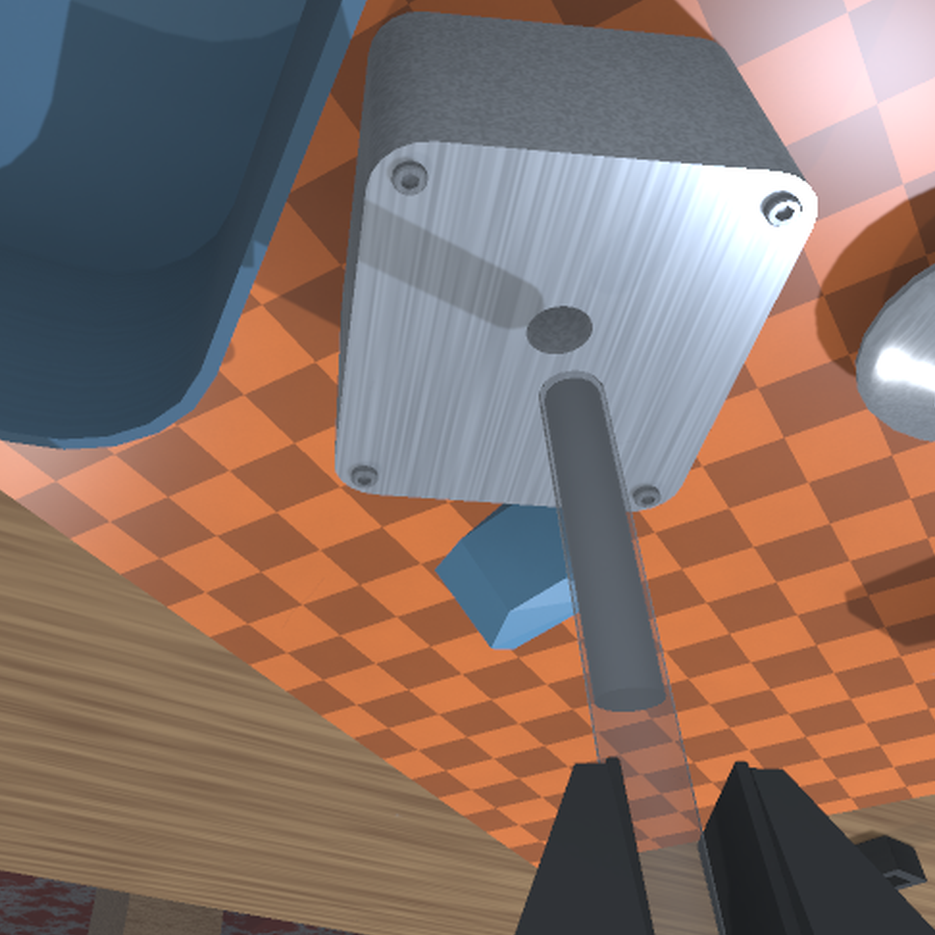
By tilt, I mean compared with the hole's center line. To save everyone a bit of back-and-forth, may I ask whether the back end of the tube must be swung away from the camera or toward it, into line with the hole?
Toward
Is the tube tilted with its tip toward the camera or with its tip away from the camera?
It's tilted 7° with its tip toward the camera.
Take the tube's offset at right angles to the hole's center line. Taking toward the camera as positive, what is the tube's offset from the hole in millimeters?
-0.8 mm
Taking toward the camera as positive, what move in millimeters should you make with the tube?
0.8 mm
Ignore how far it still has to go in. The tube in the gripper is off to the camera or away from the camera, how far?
Away from the camera, 0.8 mm.
